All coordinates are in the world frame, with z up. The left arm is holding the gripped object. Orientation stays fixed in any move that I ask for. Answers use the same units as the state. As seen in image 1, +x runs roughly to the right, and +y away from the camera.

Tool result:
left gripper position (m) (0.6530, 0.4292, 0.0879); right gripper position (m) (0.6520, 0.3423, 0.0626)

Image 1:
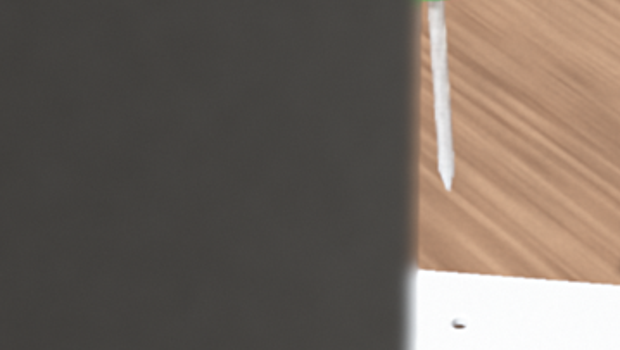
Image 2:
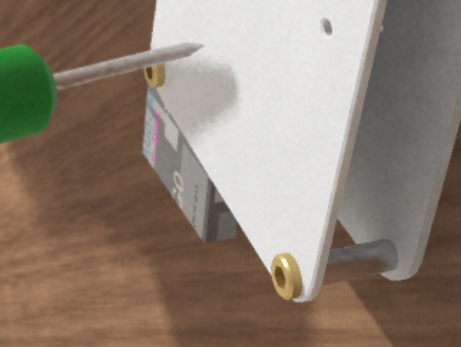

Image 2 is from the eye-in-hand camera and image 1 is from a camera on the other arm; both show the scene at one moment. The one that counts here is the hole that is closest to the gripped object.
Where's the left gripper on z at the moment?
0.0879
